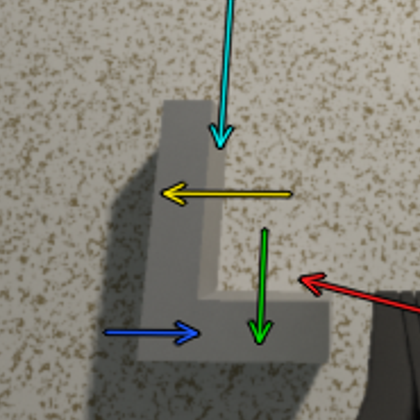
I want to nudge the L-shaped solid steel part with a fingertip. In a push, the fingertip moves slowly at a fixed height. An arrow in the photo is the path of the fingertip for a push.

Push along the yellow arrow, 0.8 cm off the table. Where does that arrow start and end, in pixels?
From [289, 194] to [165, 193]

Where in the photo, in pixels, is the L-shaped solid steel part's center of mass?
[214, 256]

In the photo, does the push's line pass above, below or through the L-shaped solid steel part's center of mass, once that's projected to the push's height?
Above it

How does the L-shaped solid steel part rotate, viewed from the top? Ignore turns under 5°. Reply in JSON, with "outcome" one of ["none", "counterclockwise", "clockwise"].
{"outcome": "counterclockwise"}
